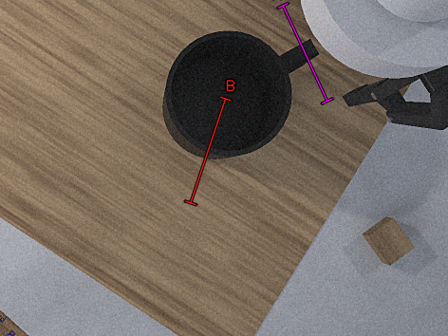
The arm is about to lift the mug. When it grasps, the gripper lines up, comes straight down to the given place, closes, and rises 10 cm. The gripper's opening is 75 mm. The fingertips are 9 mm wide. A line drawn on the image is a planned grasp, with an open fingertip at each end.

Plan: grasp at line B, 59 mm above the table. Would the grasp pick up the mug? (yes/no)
yes
